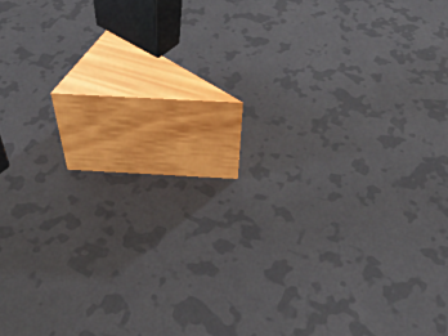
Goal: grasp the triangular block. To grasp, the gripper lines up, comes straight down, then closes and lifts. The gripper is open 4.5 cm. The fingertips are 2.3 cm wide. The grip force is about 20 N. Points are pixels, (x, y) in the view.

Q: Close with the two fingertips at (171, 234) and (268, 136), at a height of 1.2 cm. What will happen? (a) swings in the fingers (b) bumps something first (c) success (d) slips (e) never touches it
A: c
